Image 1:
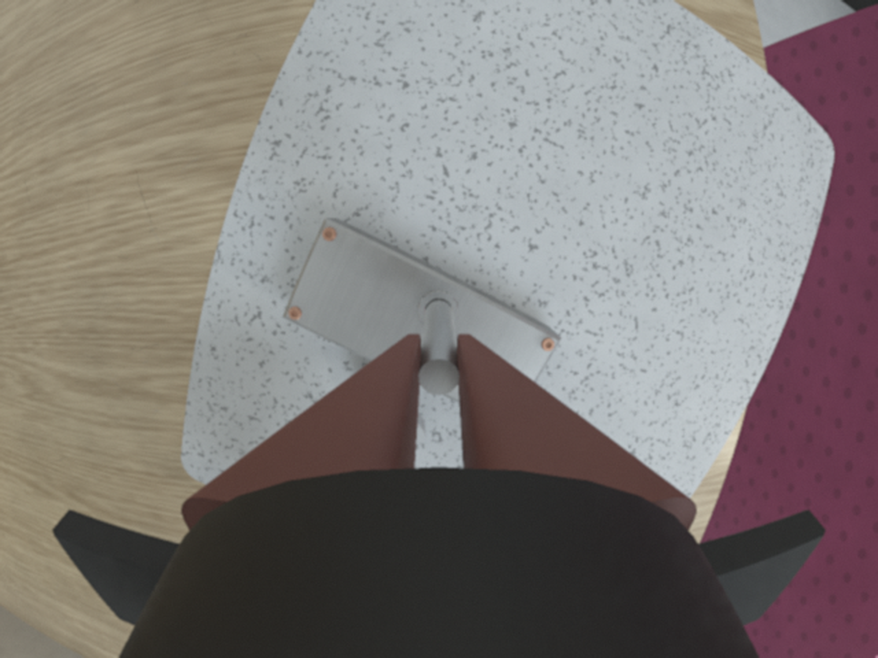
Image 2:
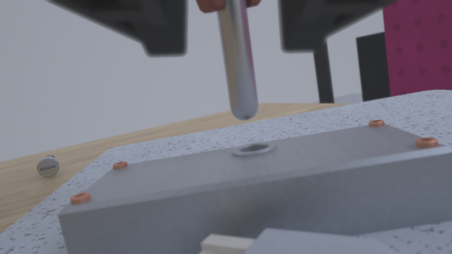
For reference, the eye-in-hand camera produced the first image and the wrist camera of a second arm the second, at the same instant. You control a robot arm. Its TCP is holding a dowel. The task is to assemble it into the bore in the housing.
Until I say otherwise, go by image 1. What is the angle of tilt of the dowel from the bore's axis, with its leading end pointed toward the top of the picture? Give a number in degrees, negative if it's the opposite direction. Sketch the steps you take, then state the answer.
Leading end at (438, 310)
50 mm back along its center line: (438, 362)
If it were straight, that would be at (442, 346)
The difference has a component of 16.7 px toward the bottom of the picture
At about 3.2 px/mm, that's 16.7 / 3.2 = 5.2 mm
Its tail end leans asin(5.2 / 50) = 6° that way, so its leading end points toward the top of the picture
=> 6

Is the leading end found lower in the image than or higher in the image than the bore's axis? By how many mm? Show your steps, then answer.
Leading end at (438, 310), bore at (438, 311)
Gap along the axis ≈ 11.1 mm
Pushed straight in, it lands at (438, 304)
Its miss has a component of 6.4 px toward the top of the picture
Scale that way ≈ 2.23 px/mm
Offset = 6.4 / 2.23 = 2.9 mm
=> higher, 2.9 mm

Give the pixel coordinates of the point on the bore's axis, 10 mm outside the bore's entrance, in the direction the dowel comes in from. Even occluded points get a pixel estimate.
(438, 316)

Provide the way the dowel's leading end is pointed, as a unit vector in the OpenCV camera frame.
[0.00, -0.36, 0.93]

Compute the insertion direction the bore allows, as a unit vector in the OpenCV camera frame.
[-0.02, -0.26, 0.97]

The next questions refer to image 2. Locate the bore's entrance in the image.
(253, 147)

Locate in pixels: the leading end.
(246, 119)

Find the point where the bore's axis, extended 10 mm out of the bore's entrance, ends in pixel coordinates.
(249, 123)

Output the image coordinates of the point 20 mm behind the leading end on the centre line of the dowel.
(239, 70)

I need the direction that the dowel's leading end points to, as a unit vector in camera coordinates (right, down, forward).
[0.14, 0.96, 0.26]

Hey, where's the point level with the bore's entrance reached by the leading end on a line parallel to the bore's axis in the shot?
(250, 146)

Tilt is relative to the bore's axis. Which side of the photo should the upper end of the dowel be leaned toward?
The left.

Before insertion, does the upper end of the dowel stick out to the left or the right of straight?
right

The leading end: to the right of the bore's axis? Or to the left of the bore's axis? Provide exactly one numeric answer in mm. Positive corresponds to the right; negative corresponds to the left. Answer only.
-1.2

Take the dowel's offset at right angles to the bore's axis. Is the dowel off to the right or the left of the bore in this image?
The left
